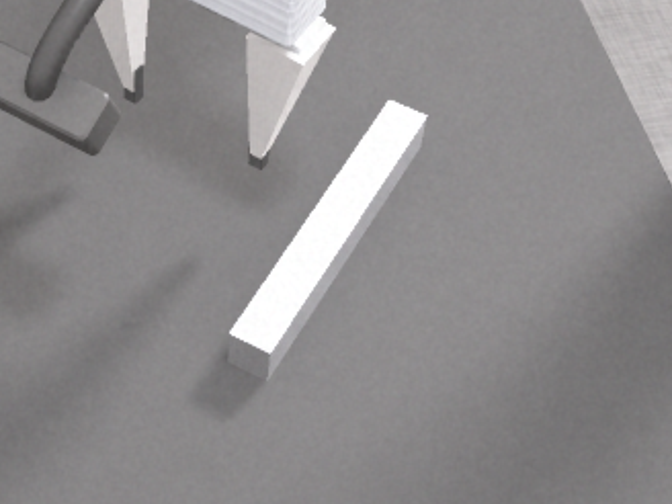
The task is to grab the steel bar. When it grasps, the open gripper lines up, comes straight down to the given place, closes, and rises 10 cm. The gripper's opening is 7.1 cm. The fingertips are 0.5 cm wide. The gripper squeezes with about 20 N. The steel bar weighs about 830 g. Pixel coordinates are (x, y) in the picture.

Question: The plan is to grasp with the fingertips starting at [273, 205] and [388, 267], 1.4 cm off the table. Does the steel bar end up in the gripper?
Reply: Yes.
